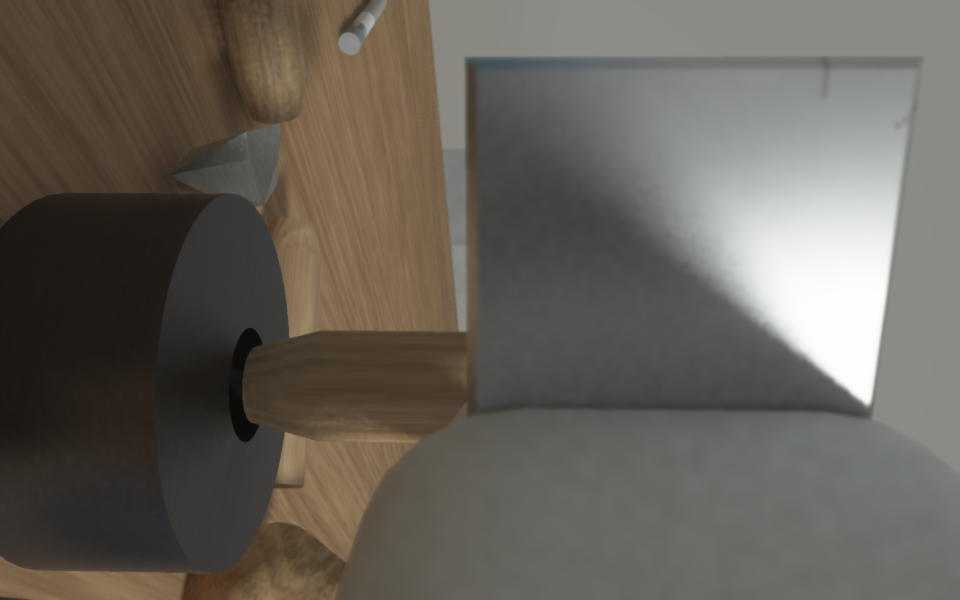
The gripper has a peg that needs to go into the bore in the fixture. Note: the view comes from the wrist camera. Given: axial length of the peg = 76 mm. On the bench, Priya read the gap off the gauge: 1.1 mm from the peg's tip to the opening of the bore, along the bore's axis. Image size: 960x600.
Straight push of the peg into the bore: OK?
Yes. It's lined up and straight, so push it straight in.
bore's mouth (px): [249, 384]
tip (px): [255, 384]
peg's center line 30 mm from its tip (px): [423, 386]
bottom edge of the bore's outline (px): [246, 442]
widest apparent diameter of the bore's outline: 114 px
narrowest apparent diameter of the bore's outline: 37 px
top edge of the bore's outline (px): [251, 327]
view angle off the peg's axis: 72 degrees
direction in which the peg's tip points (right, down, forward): [-1.00, -0.01, 0.03]
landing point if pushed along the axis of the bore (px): [249, 384]
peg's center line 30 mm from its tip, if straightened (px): [423, 386]
